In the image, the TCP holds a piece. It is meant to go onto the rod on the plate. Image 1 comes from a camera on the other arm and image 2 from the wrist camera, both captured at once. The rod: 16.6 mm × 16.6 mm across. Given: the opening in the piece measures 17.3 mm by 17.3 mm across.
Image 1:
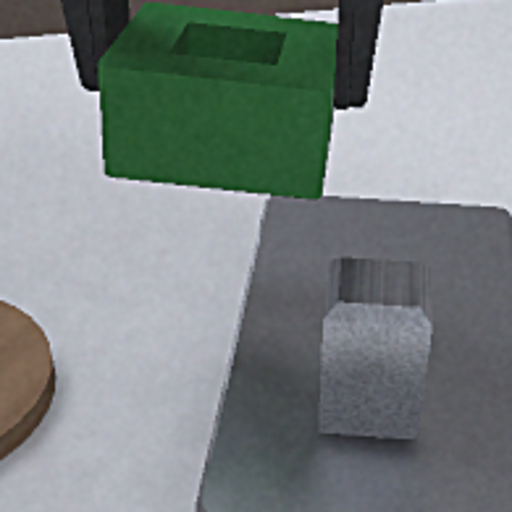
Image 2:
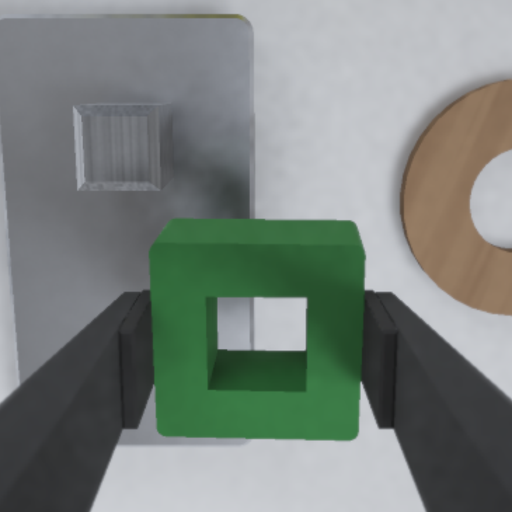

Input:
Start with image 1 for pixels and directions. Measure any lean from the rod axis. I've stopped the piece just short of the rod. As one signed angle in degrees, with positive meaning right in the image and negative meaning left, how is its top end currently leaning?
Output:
3°
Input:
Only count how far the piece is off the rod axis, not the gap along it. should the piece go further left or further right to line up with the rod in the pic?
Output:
further right
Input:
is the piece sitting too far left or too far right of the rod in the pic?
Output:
too far left
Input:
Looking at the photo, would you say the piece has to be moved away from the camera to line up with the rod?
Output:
No
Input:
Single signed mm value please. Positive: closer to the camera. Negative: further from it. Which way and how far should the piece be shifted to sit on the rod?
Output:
32.3
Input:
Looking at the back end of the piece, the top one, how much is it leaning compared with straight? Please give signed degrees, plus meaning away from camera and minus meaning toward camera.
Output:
+3°
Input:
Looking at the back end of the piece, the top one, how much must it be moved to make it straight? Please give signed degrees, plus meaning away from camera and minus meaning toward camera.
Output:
-3°
